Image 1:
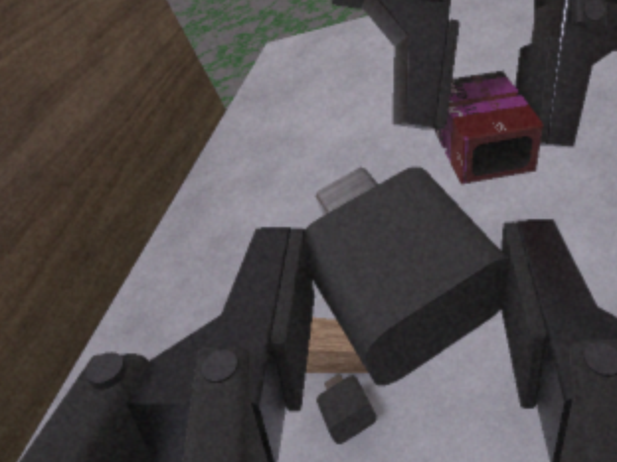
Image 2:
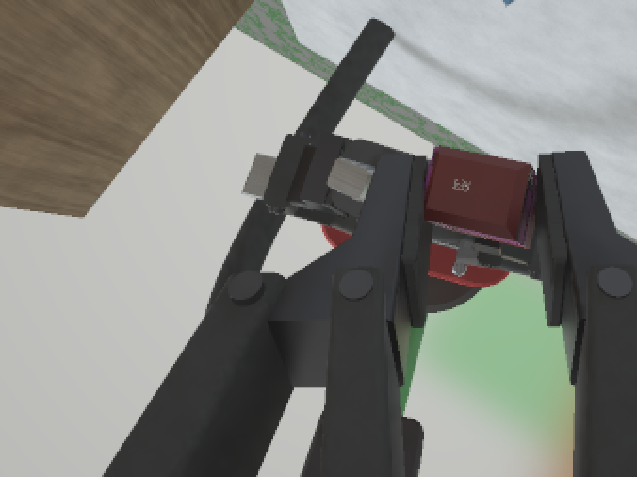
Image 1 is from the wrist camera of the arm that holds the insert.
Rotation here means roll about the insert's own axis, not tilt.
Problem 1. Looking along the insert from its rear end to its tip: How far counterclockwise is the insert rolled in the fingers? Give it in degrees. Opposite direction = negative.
7
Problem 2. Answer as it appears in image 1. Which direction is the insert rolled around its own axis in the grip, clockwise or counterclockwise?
Counterclockwise
